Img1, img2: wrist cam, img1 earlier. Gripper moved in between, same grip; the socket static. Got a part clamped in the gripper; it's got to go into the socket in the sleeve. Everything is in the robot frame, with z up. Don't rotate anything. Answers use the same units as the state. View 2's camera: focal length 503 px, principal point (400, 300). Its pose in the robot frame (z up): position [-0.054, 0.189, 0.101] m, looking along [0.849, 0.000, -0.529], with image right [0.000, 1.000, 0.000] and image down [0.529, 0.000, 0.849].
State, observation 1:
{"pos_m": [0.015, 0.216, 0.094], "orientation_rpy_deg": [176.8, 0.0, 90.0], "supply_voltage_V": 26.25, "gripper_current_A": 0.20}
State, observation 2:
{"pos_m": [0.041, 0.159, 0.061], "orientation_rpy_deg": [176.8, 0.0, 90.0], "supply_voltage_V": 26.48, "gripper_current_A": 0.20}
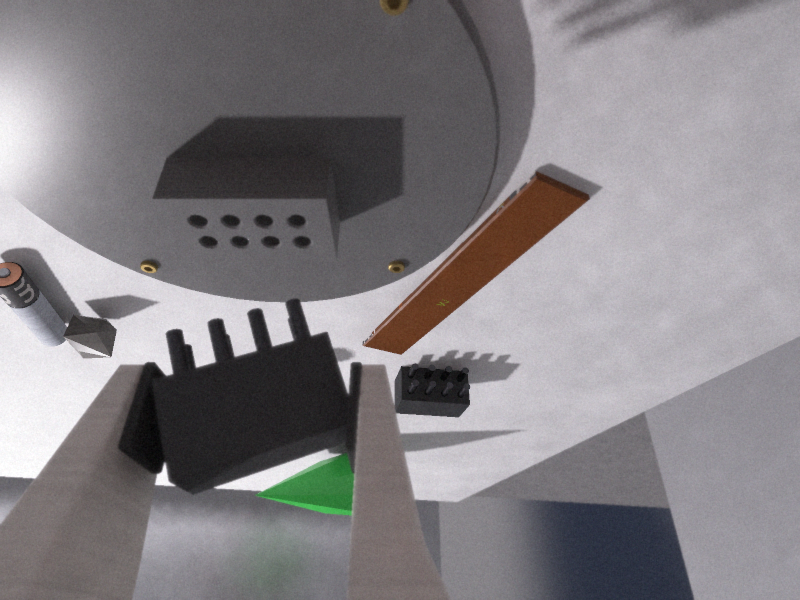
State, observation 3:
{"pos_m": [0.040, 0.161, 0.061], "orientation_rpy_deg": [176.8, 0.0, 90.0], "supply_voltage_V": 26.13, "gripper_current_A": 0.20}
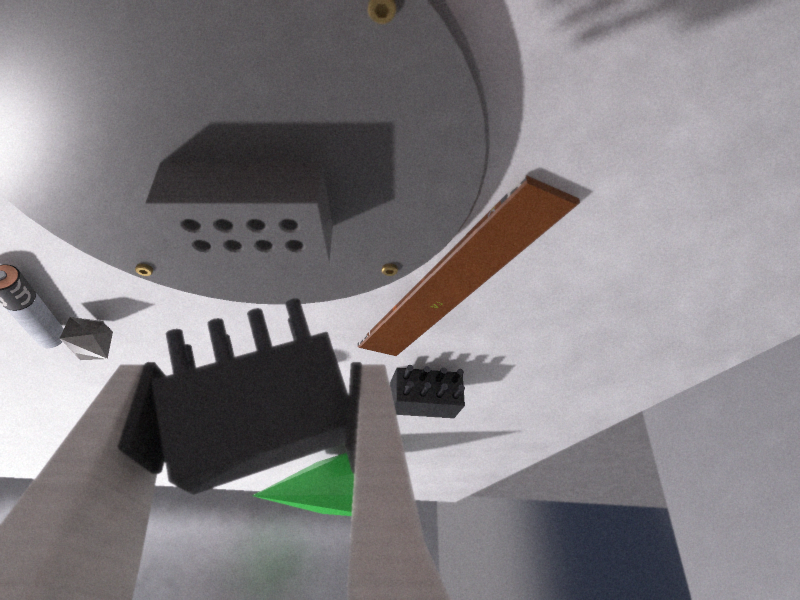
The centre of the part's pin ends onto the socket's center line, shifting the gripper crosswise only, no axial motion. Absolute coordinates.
[0.045, 0.156, 0.061]
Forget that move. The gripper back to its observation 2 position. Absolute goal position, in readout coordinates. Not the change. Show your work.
Now at [0.040, 0.161, 0.061]
Move by [0.001, -0.002, 0.000]
x: 0.040 + 0.001 = 0.041
y: 0.161 - 0.002 = 0.159
z: 0.061 + 0.000 = 0.061
Final answer: [0.041, 0.159, 0.061]
